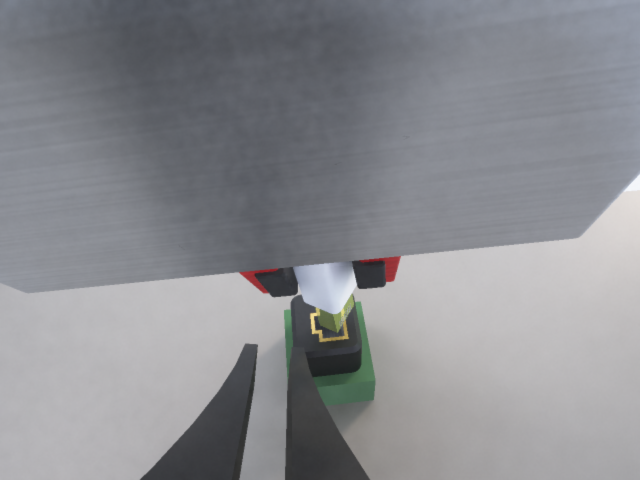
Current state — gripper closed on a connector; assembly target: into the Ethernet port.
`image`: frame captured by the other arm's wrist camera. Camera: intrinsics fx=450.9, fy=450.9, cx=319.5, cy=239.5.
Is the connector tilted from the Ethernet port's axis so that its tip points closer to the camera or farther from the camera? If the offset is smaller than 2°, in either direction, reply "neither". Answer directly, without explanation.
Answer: neither
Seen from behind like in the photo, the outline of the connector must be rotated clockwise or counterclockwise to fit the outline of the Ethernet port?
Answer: counterclockwise
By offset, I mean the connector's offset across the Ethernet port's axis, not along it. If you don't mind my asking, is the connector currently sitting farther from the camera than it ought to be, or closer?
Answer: closer
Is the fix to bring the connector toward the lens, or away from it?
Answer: Away from the lens, 1.0 mm.
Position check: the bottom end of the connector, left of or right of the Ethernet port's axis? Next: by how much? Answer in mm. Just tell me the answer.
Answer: 2.1 mm right
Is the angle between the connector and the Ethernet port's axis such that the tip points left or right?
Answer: right
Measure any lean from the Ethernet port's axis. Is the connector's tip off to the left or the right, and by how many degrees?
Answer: The right, 6°
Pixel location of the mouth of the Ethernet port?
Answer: (331, 321)
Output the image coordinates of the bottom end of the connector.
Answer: (337, 315)
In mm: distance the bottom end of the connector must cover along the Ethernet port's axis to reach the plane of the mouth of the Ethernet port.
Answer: 5.4 mm
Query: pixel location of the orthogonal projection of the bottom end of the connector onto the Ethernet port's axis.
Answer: (331, 312)
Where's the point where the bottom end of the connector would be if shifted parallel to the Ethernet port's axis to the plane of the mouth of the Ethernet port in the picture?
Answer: (337, 323)
